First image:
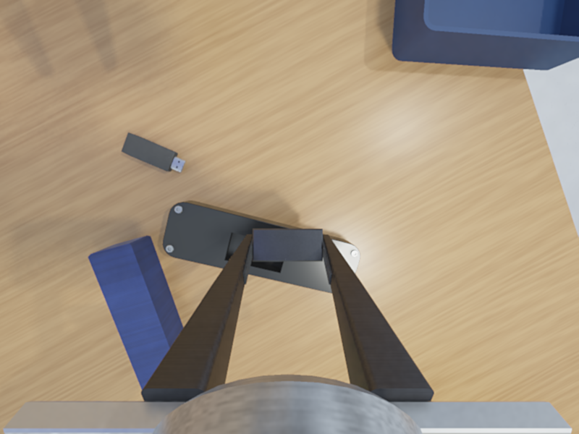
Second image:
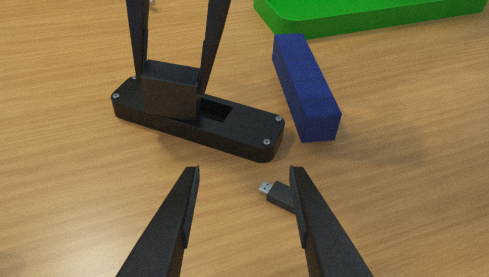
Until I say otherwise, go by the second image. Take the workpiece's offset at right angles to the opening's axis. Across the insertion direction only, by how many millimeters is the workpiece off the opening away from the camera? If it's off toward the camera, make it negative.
-3.0 mm

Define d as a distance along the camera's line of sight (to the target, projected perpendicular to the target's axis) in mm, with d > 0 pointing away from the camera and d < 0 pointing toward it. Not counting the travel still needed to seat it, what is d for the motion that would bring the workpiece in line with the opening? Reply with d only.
3.0

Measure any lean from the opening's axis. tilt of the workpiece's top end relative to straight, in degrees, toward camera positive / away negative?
+11°

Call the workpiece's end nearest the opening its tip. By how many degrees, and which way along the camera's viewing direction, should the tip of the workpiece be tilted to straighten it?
11° toward the camera

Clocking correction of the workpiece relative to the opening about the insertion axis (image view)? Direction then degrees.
CW 15 deg

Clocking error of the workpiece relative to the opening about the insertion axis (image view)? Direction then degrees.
CCW 15 deg

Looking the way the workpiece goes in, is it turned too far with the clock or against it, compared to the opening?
Against it

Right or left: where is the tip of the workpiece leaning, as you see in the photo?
left

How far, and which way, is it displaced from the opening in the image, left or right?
21.3 mm left

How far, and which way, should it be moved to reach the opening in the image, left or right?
21.3 mm right

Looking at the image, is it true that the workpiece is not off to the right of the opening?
Yes
